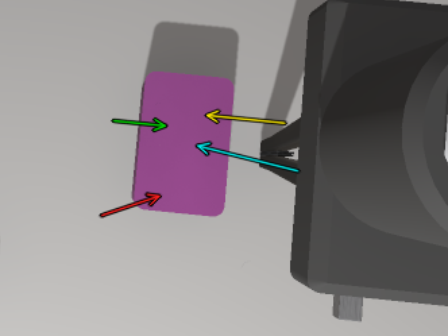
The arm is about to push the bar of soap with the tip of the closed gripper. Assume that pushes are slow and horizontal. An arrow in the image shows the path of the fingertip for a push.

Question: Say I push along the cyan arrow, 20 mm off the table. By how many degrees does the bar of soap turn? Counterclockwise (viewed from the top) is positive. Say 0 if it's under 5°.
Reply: 0
